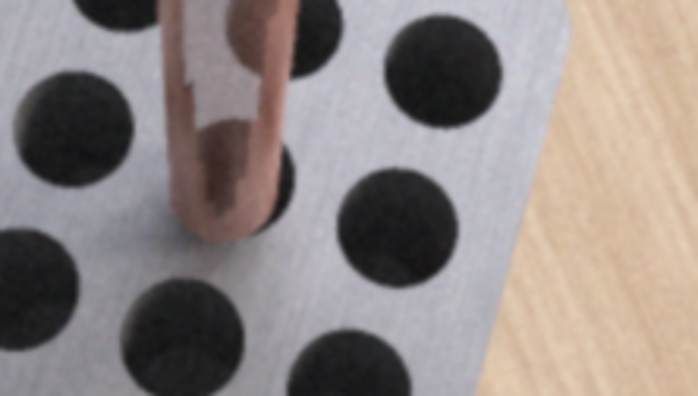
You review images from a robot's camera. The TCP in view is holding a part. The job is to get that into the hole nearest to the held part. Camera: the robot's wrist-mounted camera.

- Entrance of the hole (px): (234, 177)
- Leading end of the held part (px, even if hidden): (222, 191)
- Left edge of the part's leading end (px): (174, 191)
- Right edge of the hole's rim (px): (296, 178)
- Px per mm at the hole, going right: 8.3
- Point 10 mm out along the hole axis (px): (235, 157)
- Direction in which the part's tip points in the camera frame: [-0.04, 0.38, 0.93]
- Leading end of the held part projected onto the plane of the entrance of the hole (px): (222, 196)
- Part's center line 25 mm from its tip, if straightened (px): (223, 137)

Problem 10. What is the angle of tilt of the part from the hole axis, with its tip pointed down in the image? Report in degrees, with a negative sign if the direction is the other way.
1

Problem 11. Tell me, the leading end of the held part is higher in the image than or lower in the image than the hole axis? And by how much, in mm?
2 mm lower

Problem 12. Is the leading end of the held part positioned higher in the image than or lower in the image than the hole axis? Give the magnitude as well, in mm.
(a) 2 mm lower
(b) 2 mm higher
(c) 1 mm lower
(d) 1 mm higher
a
